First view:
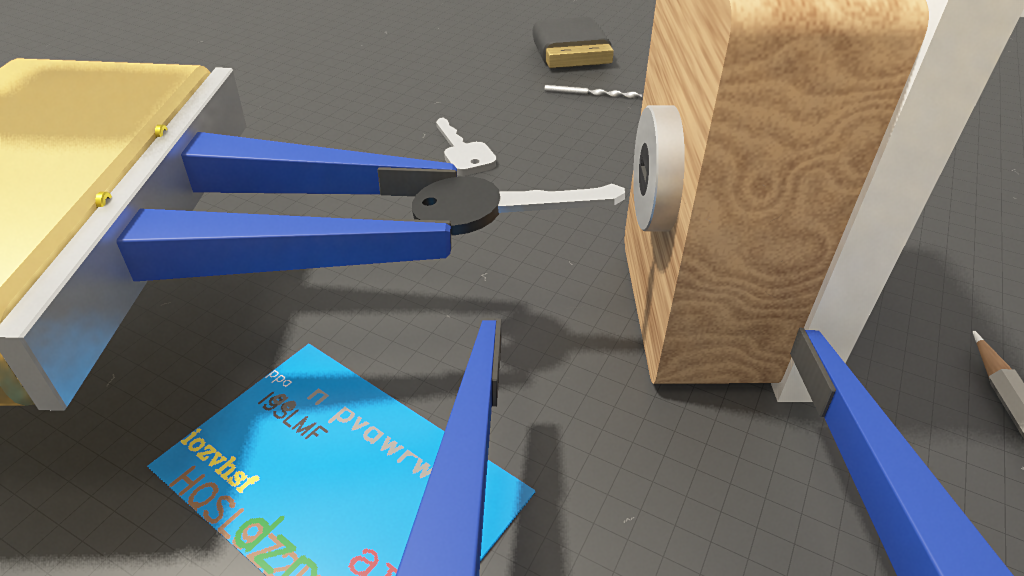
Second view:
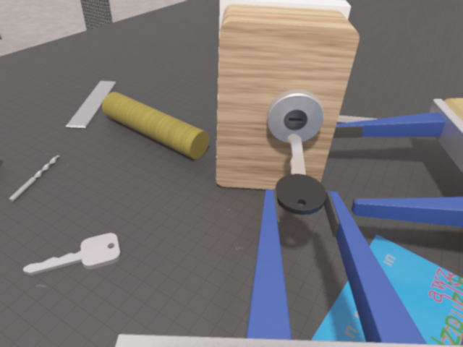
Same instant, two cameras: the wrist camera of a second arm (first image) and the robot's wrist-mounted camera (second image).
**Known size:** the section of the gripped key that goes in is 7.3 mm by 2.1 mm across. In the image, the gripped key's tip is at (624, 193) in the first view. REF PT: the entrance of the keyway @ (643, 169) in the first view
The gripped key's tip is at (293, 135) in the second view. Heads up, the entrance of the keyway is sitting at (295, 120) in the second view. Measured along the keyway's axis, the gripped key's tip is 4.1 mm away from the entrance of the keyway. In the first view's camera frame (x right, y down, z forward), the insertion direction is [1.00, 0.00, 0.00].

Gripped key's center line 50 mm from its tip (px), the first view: (436, 206)
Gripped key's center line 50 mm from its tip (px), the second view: (300, 202)
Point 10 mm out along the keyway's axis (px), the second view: (297, 129)
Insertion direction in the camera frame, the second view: [0.04, -0.63, 0.78]
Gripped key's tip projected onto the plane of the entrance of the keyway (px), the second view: (292, 131)
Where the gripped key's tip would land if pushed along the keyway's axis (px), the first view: (640, 193)
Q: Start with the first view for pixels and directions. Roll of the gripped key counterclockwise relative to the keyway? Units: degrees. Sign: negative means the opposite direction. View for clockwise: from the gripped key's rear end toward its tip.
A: 2
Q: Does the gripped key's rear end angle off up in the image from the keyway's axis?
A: No
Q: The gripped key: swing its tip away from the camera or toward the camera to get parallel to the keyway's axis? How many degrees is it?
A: Away, 4°
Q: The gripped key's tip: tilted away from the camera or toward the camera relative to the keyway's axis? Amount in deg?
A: Toward, 4°
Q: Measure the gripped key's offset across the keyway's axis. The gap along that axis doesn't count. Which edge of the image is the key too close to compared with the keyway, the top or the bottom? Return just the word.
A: bottom
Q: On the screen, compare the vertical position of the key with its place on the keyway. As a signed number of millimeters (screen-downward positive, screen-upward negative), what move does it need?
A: -6.1 mm
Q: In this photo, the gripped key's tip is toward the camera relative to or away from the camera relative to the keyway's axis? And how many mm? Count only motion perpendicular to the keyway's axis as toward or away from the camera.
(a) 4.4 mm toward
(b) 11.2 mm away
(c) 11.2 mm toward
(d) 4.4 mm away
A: d
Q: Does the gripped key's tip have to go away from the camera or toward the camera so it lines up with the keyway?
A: Toward
